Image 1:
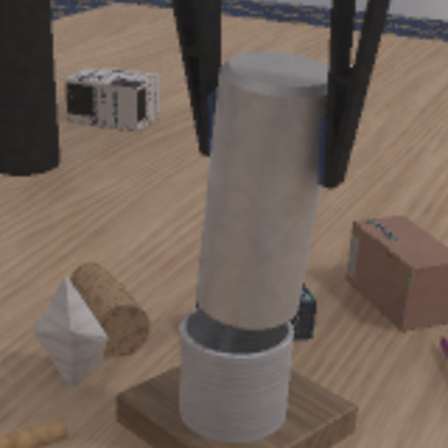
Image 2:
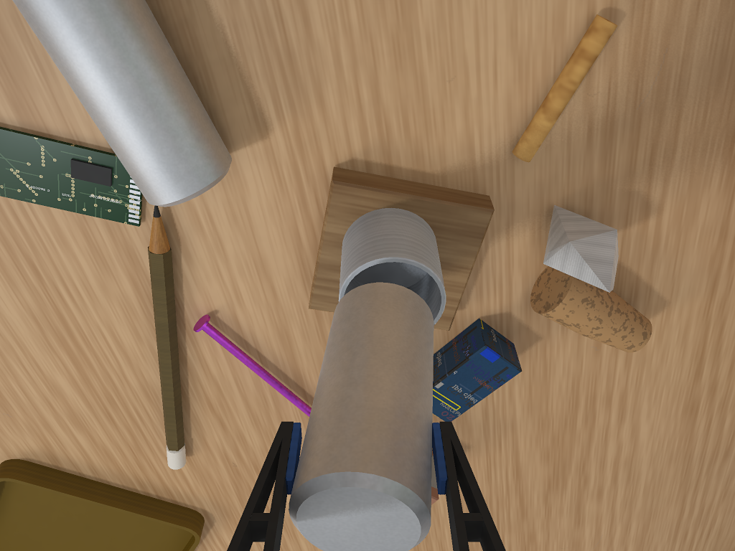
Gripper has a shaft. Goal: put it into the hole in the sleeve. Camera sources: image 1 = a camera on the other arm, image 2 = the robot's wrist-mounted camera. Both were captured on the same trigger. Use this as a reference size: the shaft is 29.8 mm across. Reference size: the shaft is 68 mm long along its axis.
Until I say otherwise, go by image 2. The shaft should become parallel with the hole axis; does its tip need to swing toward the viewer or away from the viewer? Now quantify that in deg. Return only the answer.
Toward, 1 deg
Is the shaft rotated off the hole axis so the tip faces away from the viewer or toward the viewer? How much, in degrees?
Away, 1 deg
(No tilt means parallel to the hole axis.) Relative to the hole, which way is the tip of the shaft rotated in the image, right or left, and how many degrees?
Right, 6 degrees
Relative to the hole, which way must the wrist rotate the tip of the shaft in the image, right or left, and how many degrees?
Left, 6 degrees
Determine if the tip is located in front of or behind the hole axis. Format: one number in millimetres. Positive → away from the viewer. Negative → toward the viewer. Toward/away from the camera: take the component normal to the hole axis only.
-0.3
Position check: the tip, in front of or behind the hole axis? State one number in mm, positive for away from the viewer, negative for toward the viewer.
-0.3
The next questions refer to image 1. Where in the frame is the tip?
[246, 305]
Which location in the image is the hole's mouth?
[236, 326]
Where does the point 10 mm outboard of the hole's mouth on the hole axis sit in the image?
[238, 296]
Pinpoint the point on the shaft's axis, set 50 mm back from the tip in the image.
[270, 140]
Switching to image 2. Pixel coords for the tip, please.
[383, 319]
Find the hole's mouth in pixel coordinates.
[392, 302]
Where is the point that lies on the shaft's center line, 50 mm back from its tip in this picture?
[367, 454]
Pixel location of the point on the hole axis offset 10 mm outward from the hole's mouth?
[393, 323]
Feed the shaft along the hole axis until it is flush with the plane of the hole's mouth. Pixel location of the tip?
[383, 302]
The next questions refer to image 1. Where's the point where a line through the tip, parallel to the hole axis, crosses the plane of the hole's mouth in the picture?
[244, 329]
